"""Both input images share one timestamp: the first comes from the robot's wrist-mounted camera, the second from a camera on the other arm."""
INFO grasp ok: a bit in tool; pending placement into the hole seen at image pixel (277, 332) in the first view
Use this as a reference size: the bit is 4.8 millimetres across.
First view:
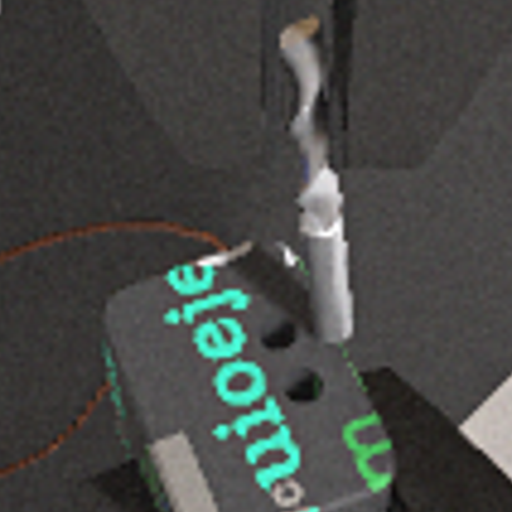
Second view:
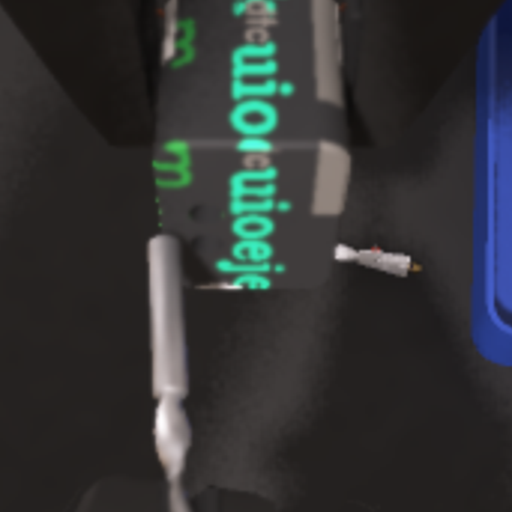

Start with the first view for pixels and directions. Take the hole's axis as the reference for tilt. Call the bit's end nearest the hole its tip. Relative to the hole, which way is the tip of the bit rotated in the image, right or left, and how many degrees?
Right, 6 degrees
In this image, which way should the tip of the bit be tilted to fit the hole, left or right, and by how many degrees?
Left, 6 degrees
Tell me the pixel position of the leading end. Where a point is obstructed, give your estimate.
[332, 328]
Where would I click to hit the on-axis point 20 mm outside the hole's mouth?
[278, 246]
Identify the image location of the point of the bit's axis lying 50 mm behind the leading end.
[302, 70]
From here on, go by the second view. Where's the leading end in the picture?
[164, 241]
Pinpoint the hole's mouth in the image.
[207, 243]
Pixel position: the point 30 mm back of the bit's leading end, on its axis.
[172, 431]
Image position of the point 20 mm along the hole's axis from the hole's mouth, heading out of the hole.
[203, 361]
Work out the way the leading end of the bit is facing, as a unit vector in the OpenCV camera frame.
[-0.09, -0.84, 0.53]
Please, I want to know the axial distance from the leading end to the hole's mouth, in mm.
1 mm
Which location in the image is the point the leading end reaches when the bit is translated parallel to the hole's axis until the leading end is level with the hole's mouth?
[164, 233]
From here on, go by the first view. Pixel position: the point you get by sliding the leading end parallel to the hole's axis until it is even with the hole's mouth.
[332, 333]
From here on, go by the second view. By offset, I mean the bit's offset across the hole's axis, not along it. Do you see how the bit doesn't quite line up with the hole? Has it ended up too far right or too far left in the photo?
It's ended up too far left.
